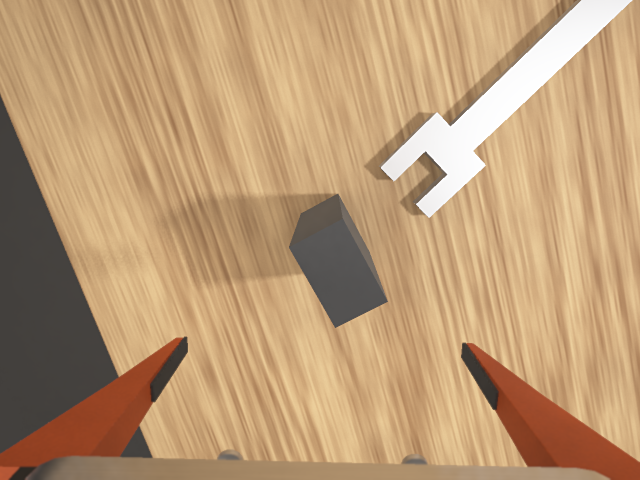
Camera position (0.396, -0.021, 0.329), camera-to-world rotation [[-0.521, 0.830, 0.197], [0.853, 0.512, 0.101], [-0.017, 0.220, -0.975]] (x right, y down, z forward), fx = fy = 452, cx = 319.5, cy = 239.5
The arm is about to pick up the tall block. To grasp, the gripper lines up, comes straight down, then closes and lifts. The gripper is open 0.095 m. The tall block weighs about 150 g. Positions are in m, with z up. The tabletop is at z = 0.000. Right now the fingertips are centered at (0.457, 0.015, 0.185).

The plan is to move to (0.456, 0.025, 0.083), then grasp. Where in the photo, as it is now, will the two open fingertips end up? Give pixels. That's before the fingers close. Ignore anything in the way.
(258, 272) and (425, 275)

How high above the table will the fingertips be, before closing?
0.083 m

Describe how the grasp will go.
It's held firmly, and lifts cleanly.

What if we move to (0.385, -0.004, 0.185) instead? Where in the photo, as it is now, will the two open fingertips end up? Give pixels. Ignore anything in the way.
(242, 135) and (547, 140)

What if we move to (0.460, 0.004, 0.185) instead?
(155, 336) and (429, 342)

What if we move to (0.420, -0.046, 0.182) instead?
(77, 160) and (369, 165)
